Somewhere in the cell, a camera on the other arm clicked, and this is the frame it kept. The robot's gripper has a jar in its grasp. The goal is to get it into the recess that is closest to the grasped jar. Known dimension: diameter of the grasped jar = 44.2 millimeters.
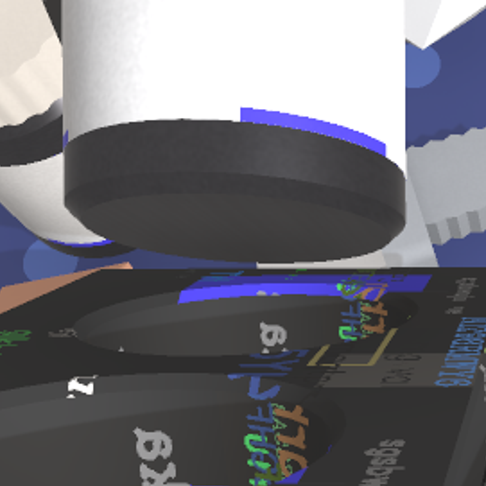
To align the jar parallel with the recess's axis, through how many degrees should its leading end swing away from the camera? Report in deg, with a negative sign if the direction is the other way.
+21

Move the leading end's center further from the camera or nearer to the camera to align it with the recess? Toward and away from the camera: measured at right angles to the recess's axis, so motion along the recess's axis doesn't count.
further

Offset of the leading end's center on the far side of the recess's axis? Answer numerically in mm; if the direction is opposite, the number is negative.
-10.7

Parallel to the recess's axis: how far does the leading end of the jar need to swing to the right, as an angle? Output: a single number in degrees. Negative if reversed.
+6

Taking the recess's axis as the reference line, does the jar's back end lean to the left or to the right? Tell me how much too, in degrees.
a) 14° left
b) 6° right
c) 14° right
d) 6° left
b
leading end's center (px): [242, 233]
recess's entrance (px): [252, 314]
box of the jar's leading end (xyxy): [81, 193, 390, 263]
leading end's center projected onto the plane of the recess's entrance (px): [253, 330]
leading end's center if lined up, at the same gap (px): [241, 222]
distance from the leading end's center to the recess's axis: 10.7 mm
